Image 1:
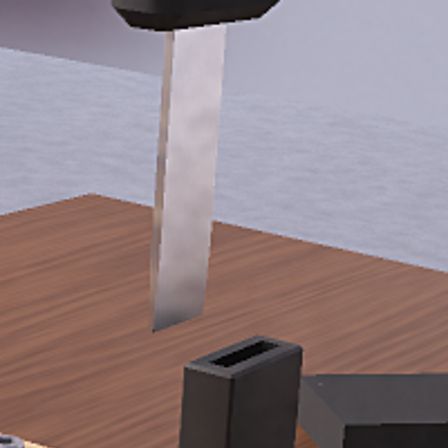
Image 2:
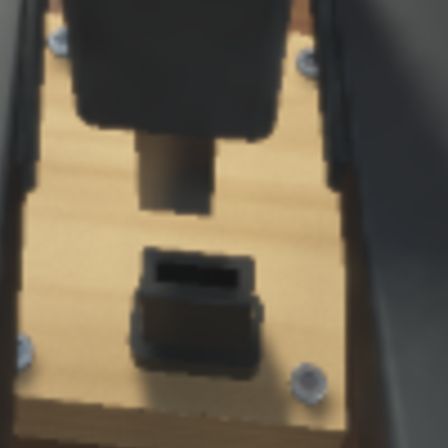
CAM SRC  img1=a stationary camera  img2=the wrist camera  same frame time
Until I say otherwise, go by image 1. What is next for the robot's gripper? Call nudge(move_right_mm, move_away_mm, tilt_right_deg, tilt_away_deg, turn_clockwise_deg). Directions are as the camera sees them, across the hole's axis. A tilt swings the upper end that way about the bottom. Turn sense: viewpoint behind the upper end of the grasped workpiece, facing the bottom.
nudge(7.8, -0.6, 0, 0, 0)
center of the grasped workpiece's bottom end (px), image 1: (175, 323)
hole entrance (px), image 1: (245, 353)
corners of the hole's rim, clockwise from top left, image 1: (207, 362), (262, 340), (281, 345), (227, 367)
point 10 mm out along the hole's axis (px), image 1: (252, 265)
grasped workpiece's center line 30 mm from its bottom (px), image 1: (194, 50)
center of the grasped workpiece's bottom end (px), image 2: (175, 211)
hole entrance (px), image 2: (197, 275)
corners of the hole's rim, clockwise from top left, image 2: (155, 261), (240, 269), (239, 289), (153, 280)
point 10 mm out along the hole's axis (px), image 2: (197, 249)
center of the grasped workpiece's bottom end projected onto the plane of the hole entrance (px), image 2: (175, 219)
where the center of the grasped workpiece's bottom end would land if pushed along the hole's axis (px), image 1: (174, 346)
